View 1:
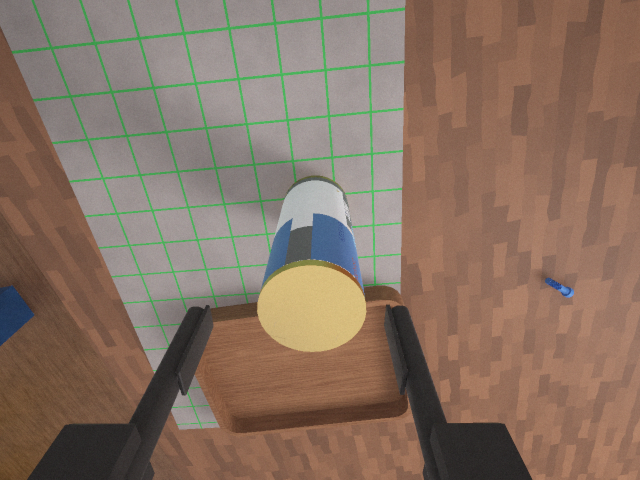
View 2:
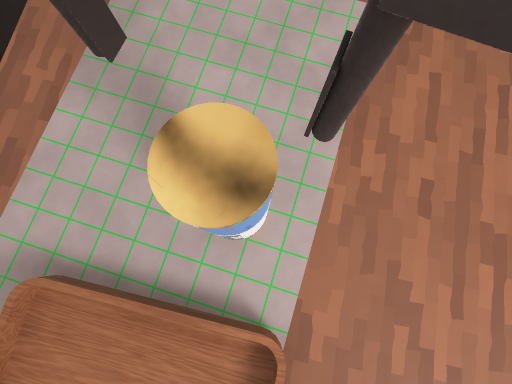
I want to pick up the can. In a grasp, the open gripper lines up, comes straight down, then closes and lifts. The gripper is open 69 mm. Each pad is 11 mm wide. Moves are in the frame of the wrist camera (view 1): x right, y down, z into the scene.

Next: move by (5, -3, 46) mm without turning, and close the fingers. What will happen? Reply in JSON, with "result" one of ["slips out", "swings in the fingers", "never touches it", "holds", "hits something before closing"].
{"result": "holds"}

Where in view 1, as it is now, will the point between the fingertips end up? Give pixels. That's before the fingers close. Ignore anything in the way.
(312, 291)

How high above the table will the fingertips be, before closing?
117 mm
